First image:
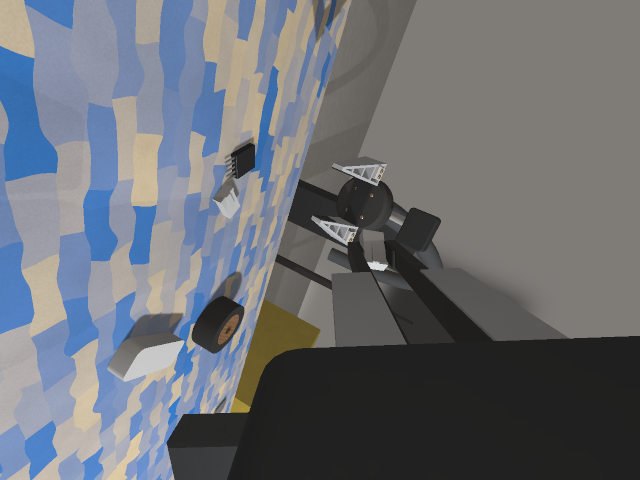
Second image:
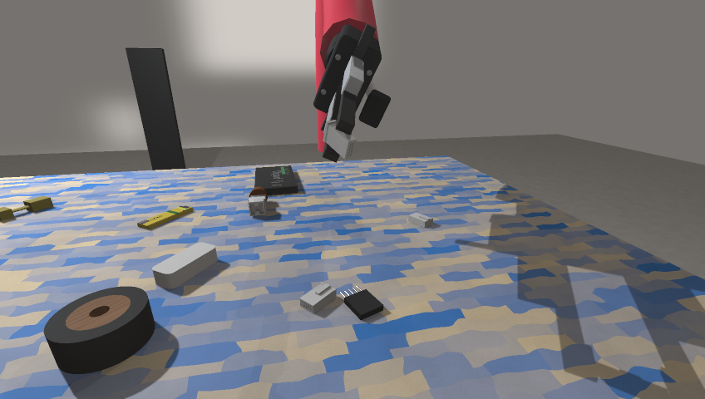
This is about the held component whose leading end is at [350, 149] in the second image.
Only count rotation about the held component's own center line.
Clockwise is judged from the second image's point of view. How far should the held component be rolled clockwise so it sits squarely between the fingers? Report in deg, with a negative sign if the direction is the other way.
14

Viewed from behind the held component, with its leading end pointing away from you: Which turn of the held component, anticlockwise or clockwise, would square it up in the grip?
Anticlockwise

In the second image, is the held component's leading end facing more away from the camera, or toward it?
Toward

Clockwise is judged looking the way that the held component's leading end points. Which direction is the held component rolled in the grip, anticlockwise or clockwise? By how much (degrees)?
14° clockwise
